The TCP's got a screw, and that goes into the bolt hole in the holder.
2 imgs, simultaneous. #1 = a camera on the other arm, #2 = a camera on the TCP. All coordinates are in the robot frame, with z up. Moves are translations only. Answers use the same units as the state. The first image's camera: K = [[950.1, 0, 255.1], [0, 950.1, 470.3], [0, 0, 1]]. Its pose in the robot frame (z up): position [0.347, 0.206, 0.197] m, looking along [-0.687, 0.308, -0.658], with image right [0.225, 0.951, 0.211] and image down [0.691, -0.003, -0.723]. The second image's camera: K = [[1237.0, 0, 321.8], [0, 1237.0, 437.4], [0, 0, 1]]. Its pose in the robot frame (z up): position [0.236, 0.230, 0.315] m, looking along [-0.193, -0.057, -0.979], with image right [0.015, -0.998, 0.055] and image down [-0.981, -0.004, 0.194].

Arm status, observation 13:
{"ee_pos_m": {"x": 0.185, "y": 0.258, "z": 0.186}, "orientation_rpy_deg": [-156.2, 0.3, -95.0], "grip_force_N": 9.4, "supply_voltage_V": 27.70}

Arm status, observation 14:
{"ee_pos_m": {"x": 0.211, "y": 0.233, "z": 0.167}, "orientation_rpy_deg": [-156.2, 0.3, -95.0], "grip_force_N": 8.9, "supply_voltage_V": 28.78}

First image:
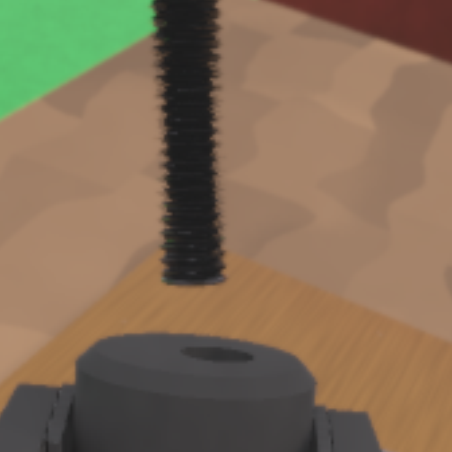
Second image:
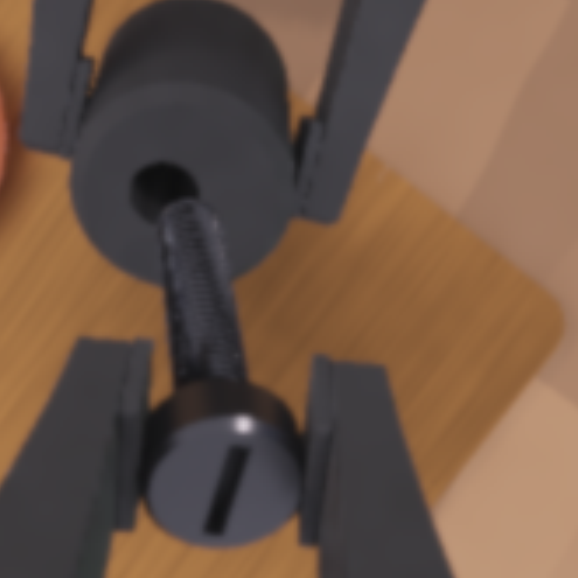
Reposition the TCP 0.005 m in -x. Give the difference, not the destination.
{"x": -0.005, "y": 0.000, "z": 0.000}
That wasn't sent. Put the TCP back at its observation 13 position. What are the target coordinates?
{"x": 0.185, "y": 0.258, "z": 0.186}
